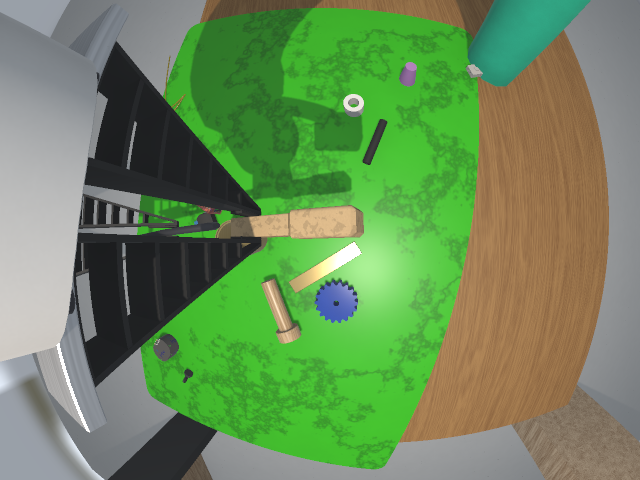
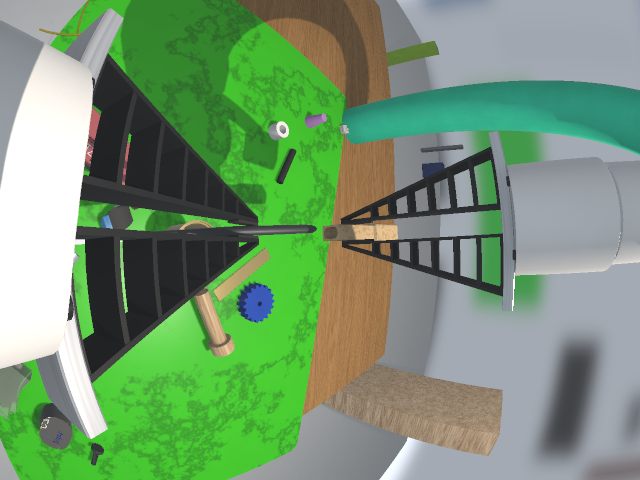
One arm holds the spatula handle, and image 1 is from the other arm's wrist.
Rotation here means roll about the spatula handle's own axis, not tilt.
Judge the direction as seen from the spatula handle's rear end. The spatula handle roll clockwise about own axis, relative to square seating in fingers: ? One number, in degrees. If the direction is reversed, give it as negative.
+7.7

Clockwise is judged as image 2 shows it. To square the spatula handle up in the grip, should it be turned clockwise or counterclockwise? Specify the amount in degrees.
counterclockwise, 7.7°
